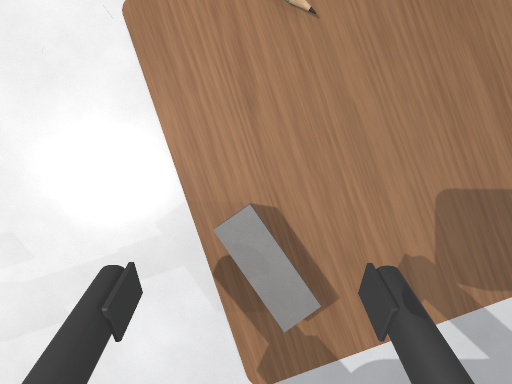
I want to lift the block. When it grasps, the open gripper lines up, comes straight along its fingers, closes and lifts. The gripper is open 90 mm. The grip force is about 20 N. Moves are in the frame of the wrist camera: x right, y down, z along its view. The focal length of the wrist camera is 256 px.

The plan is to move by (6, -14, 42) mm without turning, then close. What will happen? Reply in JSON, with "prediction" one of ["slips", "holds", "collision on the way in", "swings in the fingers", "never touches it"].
{"prediction": "holds"}

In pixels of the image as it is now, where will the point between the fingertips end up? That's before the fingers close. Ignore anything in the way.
(262, 228)

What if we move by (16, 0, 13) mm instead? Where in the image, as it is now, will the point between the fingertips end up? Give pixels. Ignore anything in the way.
(286, 268)

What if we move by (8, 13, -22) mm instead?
(276, 342)

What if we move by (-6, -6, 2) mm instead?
(236, 260)

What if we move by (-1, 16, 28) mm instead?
(251, 289)

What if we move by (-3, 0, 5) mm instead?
(245, 273)

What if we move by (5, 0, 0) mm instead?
(263, 277)

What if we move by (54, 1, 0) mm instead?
(384, 281)
